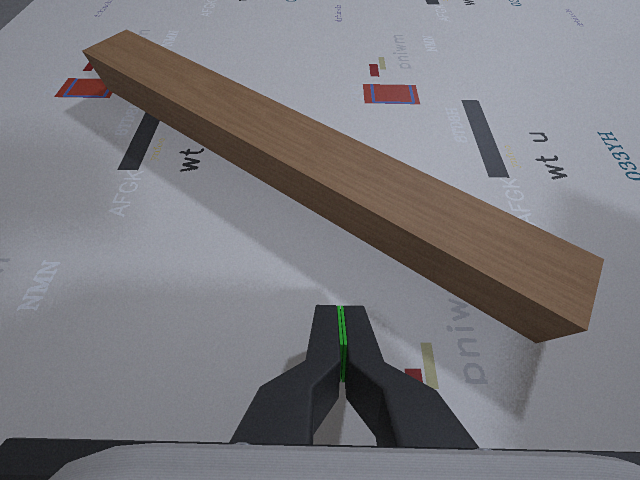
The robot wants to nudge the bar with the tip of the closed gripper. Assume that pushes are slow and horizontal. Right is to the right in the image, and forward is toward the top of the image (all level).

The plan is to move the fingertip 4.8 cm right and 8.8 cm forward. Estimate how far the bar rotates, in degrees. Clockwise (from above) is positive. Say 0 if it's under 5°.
-31
